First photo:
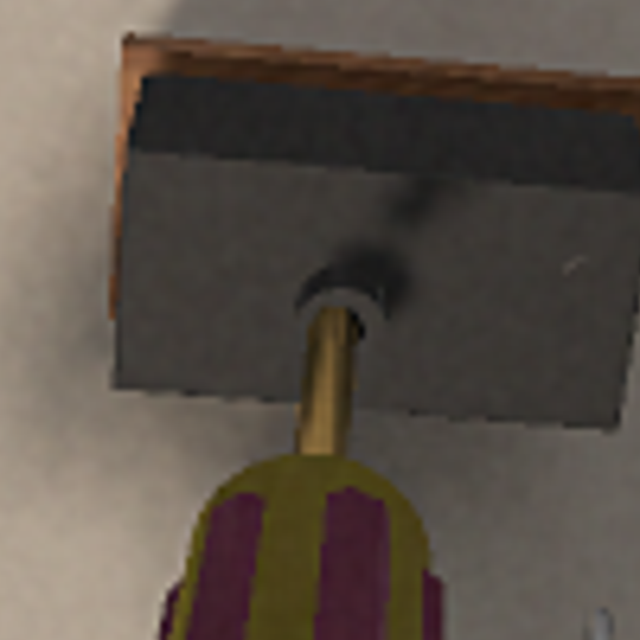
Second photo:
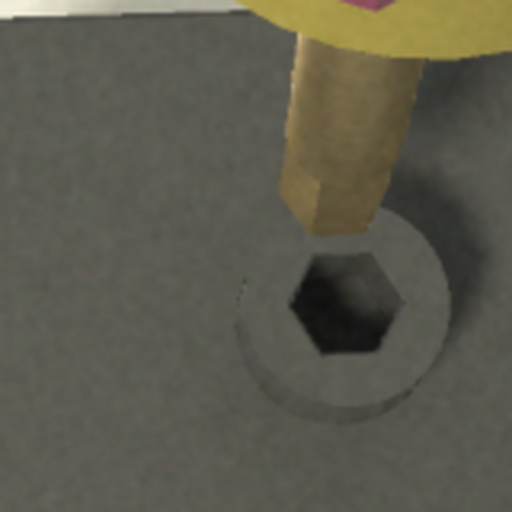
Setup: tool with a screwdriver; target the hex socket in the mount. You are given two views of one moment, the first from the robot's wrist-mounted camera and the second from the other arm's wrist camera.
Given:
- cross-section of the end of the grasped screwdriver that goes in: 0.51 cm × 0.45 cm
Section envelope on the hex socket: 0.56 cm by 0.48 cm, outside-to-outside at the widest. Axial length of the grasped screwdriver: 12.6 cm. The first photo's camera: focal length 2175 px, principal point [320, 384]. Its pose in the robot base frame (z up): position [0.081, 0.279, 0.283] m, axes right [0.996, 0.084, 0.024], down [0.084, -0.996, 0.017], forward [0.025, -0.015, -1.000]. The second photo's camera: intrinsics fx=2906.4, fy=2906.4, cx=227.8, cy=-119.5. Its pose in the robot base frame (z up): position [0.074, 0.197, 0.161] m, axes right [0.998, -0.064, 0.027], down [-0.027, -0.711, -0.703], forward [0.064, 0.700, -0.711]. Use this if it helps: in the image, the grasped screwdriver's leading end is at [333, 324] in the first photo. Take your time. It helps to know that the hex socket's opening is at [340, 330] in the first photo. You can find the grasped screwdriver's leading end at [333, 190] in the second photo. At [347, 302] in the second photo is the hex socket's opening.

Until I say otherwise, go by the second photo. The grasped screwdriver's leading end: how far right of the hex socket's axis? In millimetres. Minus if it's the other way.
-1.2

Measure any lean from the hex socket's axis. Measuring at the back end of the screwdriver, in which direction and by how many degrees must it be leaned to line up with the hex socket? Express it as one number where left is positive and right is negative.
-2.0°

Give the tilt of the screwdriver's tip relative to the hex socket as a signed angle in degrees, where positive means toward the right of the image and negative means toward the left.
+2.0°

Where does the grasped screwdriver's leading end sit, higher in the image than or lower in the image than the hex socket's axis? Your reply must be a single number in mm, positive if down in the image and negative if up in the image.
-4.0

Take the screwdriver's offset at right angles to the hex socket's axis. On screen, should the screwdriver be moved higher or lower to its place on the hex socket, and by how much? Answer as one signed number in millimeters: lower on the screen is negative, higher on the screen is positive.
-4.0 mm

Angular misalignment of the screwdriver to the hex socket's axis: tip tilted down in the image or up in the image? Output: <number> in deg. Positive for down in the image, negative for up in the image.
2.8

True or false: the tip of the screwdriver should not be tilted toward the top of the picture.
False
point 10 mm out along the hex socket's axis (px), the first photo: [339, 372]
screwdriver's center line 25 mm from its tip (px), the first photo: [323, 425]
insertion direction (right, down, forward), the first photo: [0.02, -0.46, 0.89]
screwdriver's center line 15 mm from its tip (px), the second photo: [352, 96]
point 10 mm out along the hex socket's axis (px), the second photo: [367, 262]
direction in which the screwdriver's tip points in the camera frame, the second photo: [-0.02, 0.36, 0.93]
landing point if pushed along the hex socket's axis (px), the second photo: [321, 221]
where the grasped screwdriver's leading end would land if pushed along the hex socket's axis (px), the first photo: [334, 296]

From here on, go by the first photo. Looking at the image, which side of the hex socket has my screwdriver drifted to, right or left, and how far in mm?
Left, 0.7 mm
